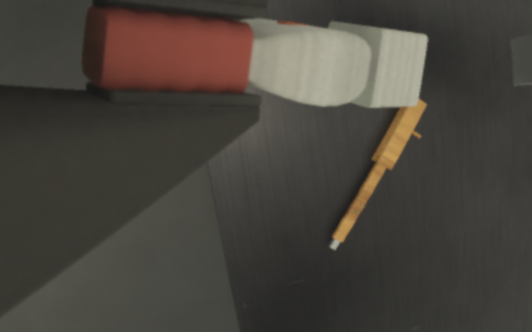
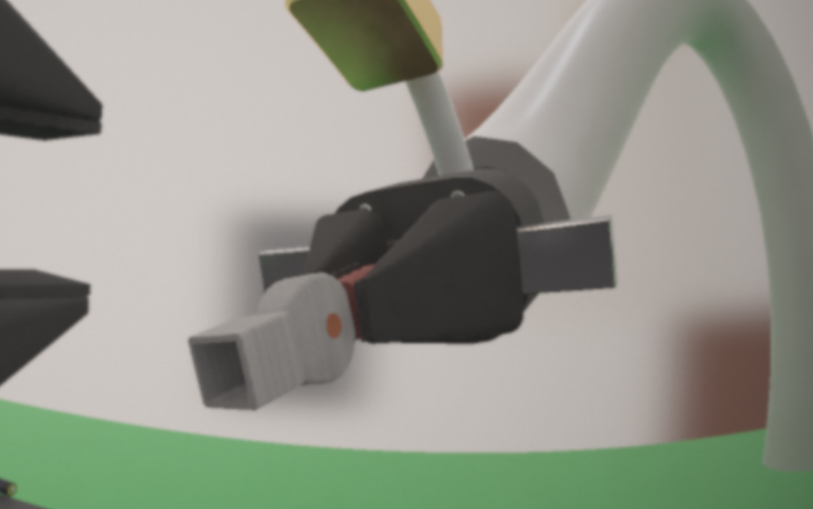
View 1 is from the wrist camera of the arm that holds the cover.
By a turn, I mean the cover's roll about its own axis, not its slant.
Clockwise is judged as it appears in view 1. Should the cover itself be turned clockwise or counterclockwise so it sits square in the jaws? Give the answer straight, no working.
Counterclockwise
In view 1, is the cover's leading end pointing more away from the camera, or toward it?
Away
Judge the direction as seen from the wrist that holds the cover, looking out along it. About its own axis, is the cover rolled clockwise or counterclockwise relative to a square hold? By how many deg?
6° clockwise
